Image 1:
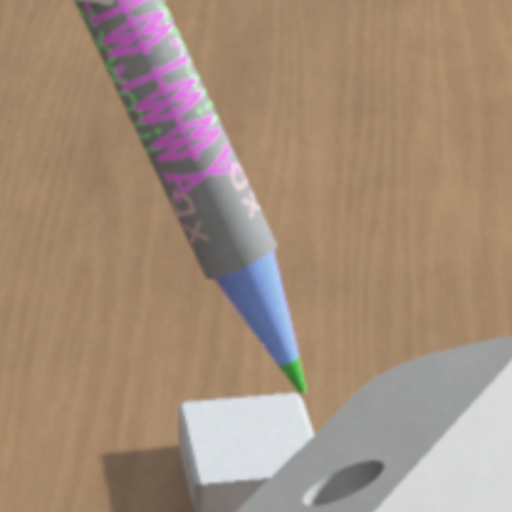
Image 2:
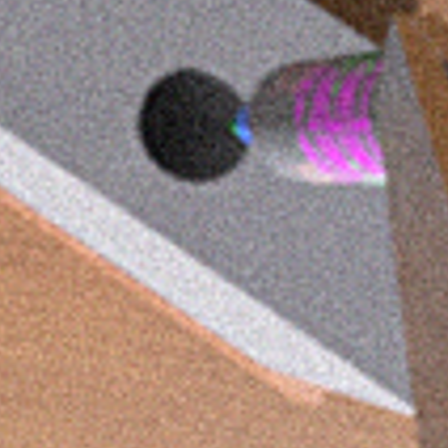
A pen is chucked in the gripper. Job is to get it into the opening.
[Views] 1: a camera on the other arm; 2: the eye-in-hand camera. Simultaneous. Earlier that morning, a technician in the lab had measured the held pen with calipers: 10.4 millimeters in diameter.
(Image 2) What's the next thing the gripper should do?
It's lined up and straight, so guide it straight in.
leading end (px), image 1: (302, 392)
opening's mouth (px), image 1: (343, 482)
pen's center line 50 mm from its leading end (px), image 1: (143, 53)
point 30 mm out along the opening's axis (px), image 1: (251, 287)
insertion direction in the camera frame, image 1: [0.41, 0.88, 0.23]
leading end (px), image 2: (236, 124)
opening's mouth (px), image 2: (195, 124)
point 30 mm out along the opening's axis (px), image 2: (289, 119)
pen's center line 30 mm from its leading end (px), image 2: (348, 118)
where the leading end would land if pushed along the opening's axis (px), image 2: (196, 126)
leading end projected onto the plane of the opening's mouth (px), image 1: (345, 482)

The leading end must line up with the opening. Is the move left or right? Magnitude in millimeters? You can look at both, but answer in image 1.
0 mm

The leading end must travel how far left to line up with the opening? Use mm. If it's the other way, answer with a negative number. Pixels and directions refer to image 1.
0
